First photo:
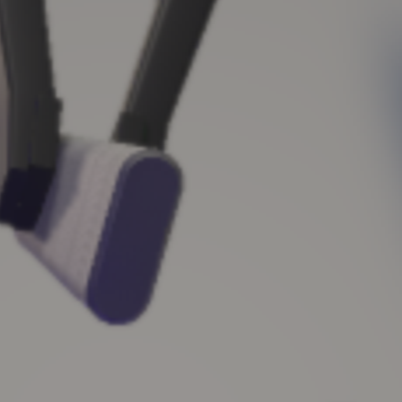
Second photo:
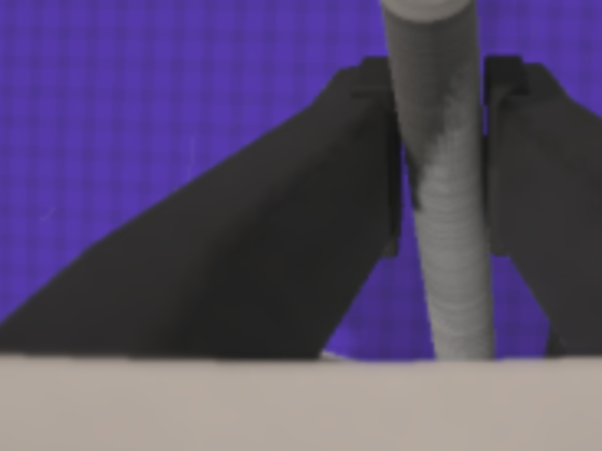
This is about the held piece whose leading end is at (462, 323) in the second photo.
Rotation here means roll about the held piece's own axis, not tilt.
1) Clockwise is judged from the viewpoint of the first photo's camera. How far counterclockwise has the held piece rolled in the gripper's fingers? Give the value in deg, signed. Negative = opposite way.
-4
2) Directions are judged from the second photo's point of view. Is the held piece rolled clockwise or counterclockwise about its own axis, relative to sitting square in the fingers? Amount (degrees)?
Counterclockwise, 4°
